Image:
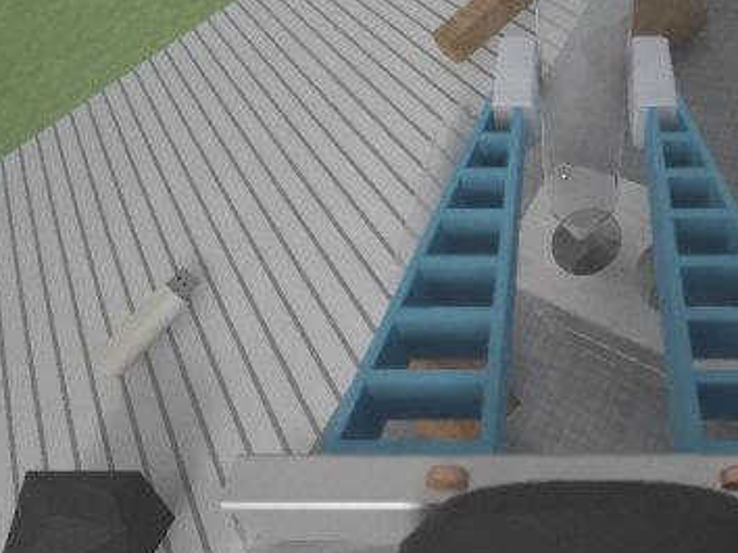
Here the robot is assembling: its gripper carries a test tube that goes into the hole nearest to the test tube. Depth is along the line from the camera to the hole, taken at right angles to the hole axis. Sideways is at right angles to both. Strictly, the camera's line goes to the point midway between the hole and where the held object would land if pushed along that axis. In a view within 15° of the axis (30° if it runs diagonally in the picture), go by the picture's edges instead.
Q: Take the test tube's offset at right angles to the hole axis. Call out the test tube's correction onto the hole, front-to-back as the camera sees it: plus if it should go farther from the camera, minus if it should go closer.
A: +1.9 mm
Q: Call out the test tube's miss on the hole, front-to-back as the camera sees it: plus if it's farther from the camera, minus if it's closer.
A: -1.9 mm
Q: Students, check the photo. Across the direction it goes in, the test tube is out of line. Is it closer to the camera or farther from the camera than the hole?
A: Closer
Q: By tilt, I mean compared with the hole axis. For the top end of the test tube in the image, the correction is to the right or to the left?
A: left
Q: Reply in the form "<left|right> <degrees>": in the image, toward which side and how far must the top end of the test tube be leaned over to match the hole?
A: left 16
